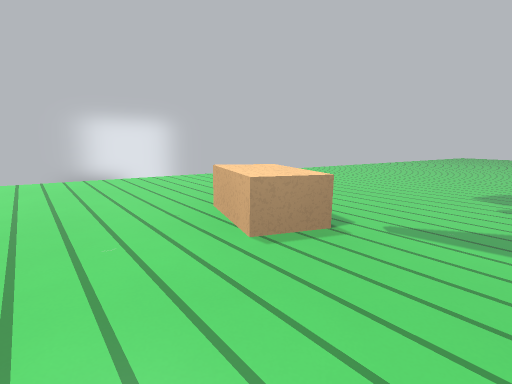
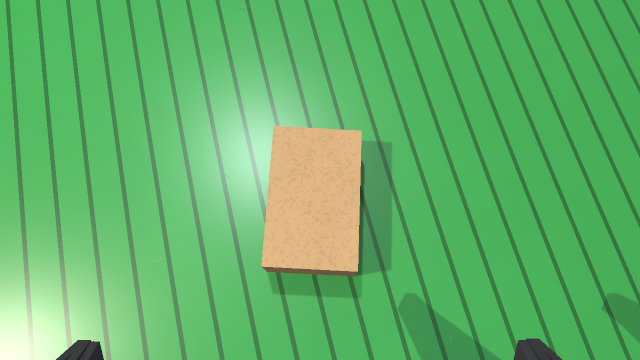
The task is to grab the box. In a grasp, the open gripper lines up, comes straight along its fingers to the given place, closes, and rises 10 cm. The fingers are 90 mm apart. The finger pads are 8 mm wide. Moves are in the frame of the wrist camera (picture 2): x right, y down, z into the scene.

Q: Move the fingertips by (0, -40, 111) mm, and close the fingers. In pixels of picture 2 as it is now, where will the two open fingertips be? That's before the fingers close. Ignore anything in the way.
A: (218, 175) and (412, 176)

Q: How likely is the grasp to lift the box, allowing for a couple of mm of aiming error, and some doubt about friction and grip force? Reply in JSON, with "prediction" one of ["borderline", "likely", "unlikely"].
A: {"prediction": "unlikely"}
